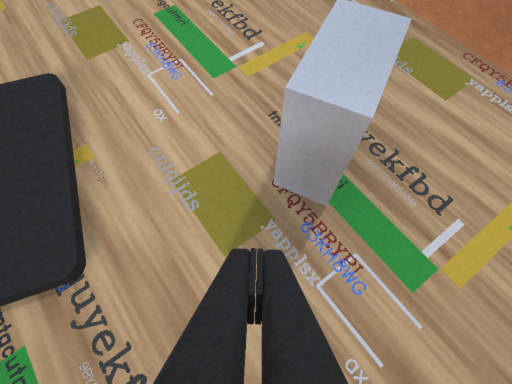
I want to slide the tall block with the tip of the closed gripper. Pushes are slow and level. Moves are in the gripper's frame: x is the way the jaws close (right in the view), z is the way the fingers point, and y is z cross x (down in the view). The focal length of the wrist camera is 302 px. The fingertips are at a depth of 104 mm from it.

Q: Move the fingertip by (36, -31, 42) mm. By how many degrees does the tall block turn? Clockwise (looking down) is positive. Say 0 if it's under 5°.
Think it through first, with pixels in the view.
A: The push goes from (256, 262) to (345, 142).
In the view, it goes mostly up.
The center of mass is at (331, 114). Projected to the push's height, it's at (338, 94).
The push's line passes right of the center of mass.
Pushing up, right of the center of mass, turns it counterclockwise.
Answer: -12
